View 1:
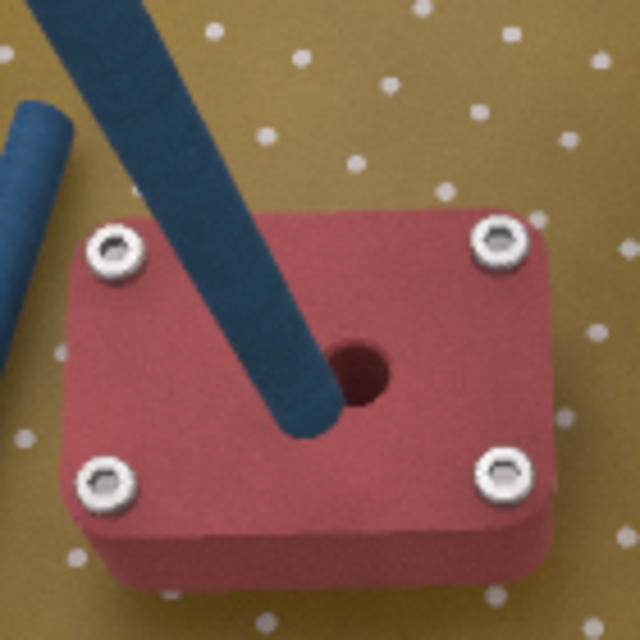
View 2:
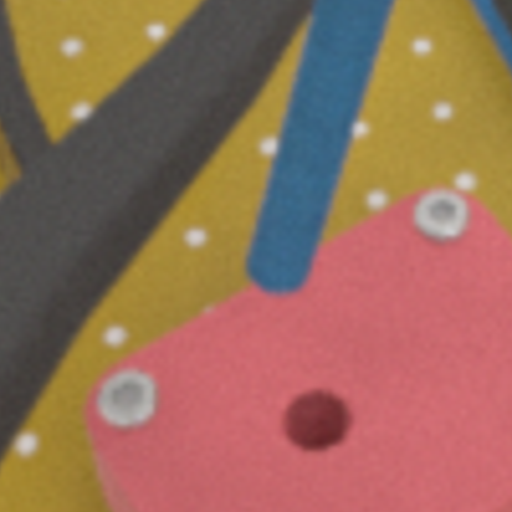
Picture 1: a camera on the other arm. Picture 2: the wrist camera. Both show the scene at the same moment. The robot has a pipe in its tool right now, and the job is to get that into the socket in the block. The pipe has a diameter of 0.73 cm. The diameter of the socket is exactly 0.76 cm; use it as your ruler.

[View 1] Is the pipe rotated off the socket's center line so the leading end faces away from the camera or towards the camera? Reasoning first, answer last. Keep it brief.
Leading end at (309, 407)
30 mm back along its center line: (189, 190)
If it were straight, that would be at (254, 221)
The difference has a component of 51.2 px away from the camera
At about 10.84 px/mm, that's 51.2 / 10.84 = 4.7 mm
Its rear end leans asin(4.7 / 30) = 9° that way, so its leading end points towards the camera
Answer: Towards
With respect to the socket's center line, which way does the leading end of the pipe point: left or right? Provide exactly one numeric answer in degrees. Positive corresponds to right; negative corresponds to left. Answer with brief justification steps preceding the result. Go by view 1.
Leading end at (309, 407)
30 mm back along its center line: (189, 190)
If it were straight, that would be at (254, 221)
The difference has a component of 56.6 px left
At about 12.35 px/mm, that's 56.6 / 12.35 = 4.6 mm
Its rear end leans asin(4.6 / 30) = 9° that way, so its leading end points right
Answer: 9
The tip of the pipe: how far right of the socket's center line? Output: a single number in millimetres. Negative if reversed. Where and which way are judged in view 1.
-5.5
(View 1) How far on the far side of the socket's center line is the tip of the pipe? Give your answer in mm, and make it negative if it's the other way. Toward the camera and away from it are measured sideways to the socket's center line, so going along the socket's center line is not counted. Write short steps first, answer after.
View 1: leading end at (309, 407), socket at (355, 373)
View 2: leading end at (278, 267), socket at (315, 418)
Let g be the gap along the axis, d the offset away from view 1's camera, and s the offset to the right in view 1
s ≈ -5.5 mm
In view 1 it looks -2.3 mm out along the axis: 0.51 g + 0.86 d + 0.03 s = -2.3
In view 2 it looks 16.4 mm out along the axis: 0.49 g - 0.66 d - 0.57 s = 16.4
Solving: g = 13.2 mm, d = -10.3 mm
Answer: -10.3
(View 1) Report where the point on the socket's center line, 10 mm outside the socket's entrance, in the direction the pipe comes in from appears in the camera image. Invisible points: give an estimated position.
(343, 322)
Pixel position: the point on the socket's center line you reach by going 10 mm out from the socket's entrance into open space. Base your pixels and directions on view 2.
(311, 370)
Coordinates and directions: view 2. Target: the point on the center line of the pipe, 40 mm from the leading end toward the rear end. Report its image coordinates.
(344, 34)
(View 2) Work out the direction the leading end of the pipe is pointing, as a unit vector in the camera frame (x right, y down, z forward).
[-0.20, 0.71, 0.68]
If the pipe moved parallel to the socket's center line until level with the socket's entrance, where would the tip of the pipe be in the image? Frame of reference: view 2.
(285, 331)
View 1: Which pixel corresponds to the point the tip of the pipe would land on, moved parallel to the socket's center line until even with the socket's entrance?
(327, 468)
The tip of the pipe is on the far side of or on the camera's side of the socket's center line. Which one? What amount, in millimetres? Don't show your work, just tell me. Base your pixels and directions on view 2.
Far side, 11.4 mm
